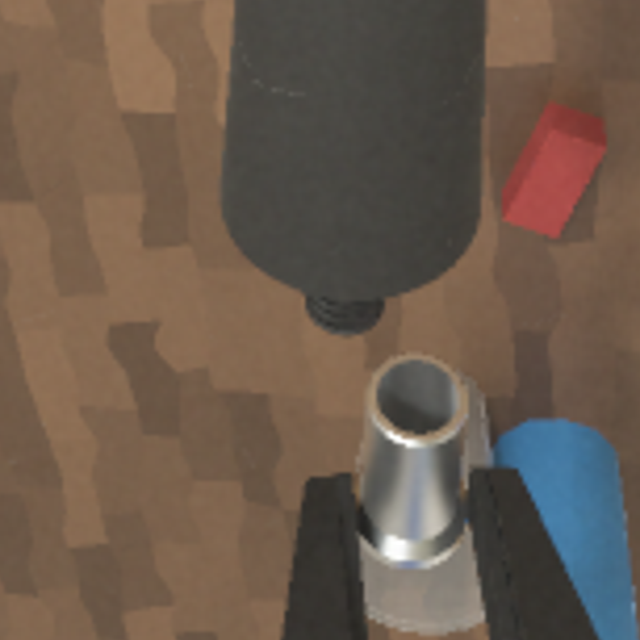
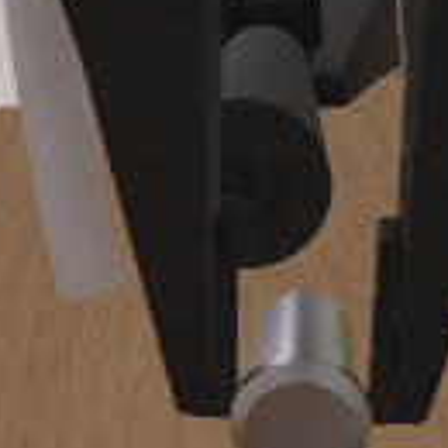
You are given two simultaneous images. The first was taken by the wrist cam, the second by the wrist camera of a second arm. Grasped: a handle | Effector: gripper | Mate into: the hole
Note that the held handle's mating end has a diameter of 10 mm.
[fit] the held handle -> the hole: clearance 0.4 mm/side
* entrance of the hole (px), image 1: (417, 396)
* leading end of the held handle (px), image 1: (344, 303)
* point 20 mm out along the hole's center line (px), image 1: (426, 285)
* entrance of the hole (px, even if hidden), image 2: (303, 337)
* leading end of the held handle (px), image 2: (234, 226)
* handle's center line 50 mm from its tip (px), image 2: (252, 130)
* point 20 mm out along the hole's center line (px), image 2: (305, 276)
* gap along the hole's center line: 24.6 mm
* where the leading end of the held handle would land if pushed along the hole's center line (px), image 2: (221, 294)
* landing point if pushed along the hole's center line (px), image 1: (337, 443)

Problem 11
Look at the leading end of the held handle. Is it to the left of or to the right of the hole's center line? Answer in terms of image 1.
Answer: left

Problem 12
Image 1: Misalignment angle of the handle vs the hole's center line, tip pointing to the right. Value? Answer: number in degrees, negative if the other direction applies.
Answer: 0

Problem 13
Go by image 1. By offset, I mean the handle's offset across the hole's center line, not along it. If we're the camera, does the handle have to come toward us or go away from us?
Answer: away from us

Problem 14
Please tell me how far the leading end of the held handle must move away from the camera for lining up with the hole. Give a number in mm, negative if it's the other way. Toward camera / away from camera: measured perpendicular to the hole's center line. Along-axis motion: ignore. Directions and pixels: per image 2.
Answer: 5.1

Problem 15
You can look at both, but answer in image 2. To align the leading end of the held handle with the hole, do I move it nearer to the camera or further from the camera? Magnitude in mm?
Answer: further, 5.1 mm

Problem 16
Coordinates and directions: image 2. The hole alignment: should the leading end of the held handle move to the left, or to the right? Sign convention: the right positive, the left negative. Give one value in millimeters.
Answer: 11.5
